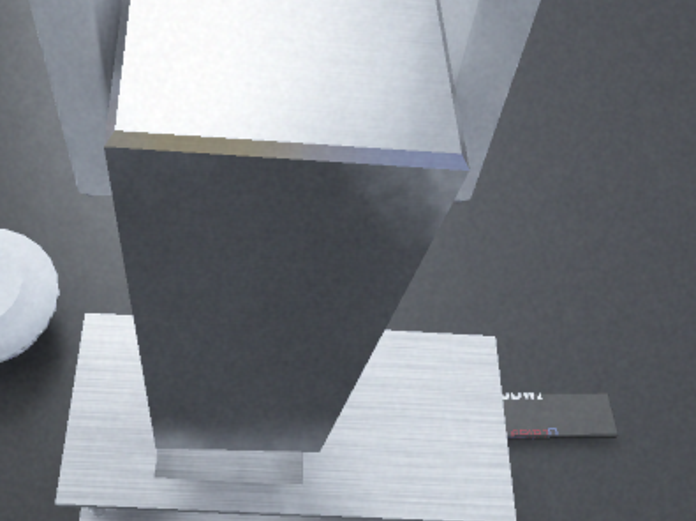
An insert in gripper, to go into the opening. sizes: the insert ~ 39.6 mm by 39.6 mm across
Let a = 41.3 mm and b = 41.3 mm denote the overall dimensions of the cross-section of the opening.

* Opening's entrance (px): [232, 411]

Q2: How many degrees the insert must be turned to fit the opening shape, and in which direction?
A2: 2° clockwise
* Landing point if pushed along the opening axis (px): [237, 411]
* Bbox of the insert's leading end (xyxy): [161, 311, 313, 449]

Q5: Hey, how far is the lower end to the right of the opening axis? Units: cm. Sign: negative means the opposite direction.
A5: 0.13

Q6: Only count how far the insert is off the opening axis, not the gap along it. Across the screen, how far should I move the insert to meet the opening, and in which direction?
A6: 1.3 mm to the left
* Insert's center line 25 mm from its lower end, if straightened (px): [241, 334]
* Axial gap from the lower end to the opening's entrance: 2.50 cm

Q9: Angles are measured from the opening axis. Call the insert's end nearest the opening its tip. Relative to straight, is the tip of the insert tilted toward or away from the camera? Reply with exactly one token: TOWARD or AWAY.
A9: TOWARD

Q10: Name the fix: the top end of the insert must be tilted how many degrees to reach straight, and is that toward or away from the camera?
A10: 2 degrees toward the camera
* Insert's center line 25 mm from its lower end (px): [245, 331]
